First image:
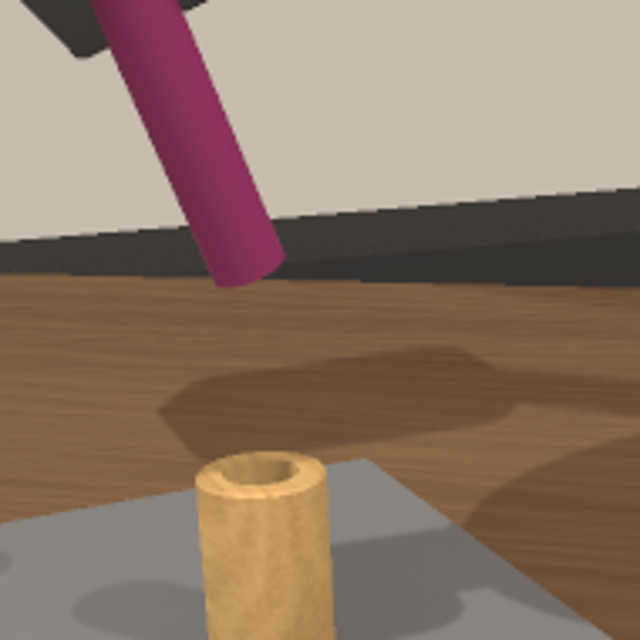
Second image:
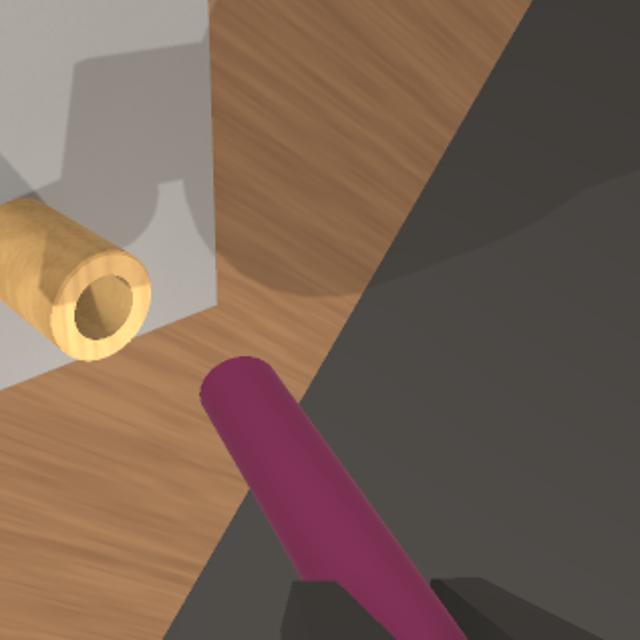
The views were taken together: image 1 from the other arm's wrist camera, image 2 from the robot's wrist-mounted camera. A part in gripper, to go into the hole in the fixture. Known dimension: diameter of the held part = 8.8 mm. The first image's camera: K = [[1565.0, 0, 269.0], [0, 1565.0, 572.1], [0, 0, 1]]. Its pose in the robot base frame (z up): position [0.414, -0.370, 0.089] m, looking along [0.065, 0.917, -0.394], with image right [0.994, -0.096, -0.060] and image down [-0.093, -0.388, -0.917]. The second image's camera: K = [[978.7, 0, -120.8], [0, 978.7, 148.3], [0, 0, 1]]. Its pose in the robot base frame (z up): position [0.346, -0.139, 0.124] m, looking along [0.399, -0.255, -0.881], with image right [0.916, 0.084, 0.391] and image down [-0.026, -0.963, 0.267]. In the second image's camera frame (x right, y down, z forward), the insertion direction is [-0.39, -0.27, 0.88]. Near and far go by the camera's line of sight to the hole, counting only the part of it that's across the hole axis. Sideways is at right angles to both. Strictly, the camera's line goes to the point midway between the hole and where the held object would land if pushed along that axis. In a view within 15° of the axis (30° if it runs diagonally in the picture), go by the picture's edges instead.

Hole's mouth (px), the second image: (104, 307)
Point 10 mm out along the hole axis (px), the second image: (151, 340)
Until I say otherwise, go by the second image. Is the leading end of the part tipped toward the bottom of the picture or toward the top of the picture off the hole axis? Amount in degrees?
Up, 17°
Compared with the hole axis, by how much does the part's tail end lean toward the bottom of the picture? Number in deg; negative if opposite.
17
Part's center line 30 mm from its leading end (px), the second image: (378, 606)
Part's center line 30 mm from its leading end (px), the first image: (142, 22)
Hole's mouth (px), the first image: (260, 471)
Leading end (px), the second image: (238, 389)
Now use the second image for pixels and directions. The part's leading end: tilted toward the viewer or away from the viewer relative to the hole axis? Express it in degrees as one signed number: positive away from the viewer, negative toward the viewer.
13
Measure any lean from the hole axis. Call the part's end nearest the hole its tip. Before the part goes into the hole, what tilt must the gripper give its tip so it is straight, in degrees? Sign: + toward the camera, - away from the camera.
+13°
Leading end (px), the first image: (249, 268)
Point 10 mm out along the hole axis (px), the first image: (255, 393)
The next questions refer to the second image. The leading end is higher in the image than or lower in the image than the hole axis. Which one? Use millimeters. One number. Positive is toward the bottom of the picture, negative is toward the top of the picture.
-1
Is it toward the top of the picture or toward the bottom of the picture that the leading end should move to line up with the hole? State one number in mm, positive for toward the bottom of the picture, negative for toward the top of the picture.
1
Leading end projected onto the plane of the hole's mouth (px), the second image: (107, 300)
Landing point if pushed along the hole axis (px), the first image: (262, 469)
